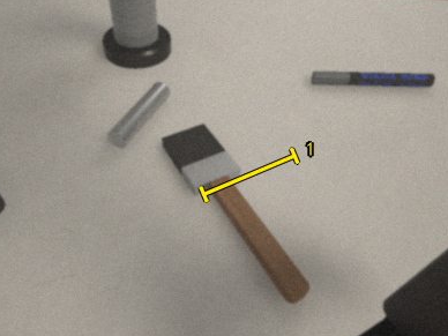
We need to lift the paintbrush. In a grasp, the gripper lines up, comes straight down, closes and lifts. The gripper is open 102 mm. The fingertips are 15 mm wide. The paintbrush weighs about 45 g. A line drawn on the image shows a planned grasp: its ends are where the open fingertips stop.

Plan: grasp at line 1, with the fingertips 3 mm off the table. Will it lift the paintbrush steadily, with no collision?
No.
